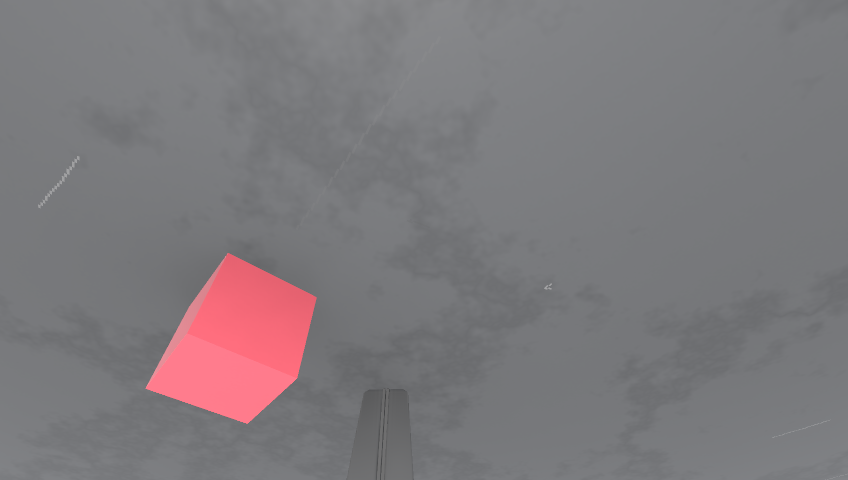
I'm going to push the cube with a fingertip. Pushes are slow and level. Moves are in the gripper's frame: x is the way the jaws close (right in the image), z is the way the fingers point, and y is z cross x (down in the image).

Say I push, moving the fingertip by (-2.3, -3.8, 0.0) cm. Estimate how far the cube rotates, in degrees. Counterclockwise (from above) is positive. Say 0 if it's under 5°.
40

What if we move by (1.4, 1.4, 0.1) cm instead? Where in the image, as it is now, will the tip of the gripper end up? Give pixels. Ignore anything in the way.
(434, 416)

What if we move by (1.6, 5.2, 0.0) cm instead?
(439, 474)
